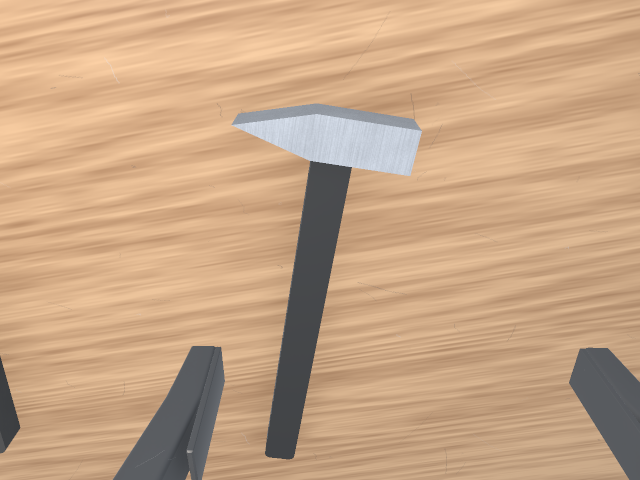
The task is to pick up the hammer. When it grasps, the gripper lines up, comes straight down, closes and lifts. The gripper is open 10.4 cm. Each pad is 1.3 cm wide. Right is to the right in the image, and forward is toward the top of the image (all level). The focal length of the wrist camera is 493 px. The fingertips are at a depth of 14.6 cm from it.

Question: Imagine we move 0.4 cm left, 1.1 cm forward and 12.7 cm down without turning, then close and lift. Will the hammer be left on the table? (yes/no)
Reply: yes

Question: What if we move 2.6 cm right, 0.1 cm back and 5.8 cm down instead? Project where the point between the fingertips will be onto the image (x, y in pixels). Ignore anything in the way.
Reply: (443, 268)

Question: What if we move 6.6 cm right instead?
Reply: (619, 364)

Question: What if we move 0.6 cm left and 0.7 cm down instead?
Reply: (376, 348)

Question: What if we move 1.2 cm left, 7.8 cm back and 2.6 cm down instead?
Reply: (346, 466)

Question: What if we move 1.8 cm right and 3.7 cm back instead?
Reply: (446, 451)

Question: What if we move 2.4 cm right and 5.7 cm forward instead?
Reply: (516, 185)

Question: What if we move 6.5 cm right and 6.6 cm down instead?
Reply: (532, 255)

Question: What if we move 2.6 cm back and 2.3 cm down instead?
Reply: (384, 374)
